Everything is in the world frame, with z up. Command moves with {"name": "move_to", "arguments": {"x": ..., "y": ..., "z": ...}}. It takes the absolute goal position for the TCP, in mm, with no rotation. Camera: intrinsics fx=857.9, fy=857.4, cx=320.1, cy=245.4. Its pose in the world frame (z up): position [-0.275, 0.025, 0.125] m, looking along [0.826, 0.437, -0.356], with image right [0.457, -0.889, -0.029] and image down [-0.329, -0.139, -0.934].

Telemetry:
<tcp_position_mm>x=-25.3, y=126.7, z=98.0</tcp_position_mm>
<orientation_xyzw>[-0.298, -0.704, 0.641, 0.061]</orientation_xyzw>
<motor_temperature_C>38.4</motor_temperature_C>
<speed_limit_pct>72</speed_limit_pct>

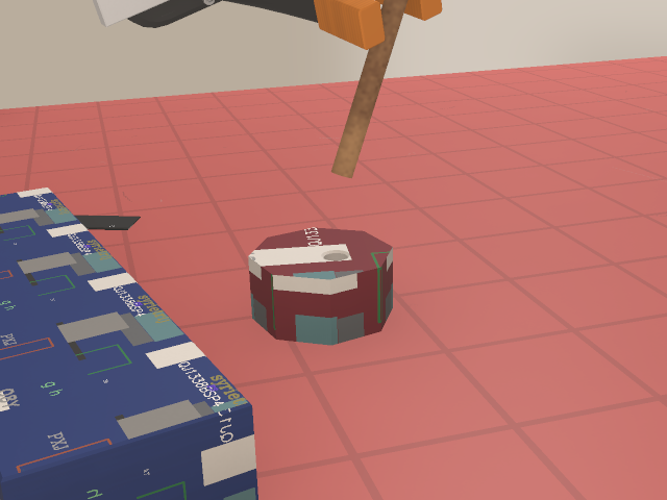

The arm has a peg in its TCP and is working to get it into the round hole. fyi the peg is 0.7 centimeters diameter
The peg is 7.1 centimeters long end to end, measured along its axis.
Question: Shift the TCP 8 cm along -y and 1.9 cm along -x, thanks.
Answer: {"name": "move_to", "arguments": {"x": -44.3, "y": 46.7, "z": 98.0}}
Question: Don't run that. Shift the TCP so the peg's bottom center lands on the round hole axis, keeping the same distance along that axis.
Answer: {"name": "move_to", "arguments": {"x": -28.5, "y": 127.9, "z": 98.0}}
